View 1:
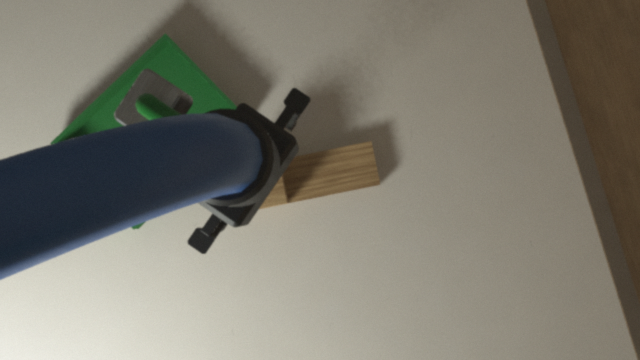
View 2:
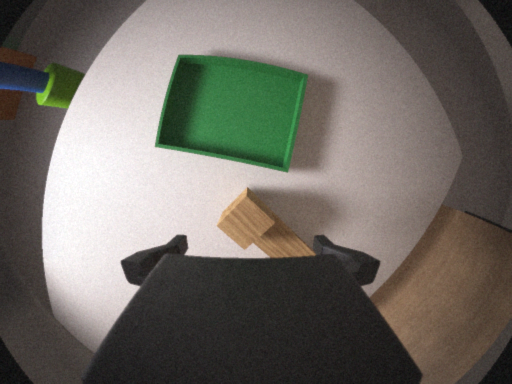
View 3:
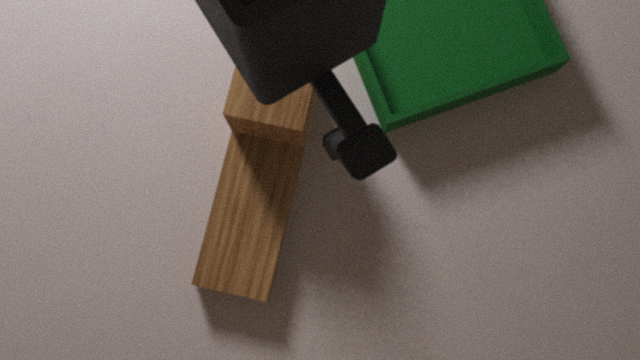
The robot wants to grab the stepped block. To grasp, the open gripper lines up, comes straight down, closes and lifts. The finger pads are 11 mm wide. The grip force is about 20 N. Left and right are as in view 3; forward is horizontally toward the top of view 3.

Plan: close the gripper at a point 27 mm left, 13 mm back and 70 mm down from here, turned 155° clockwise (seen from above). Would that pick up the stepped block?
No.
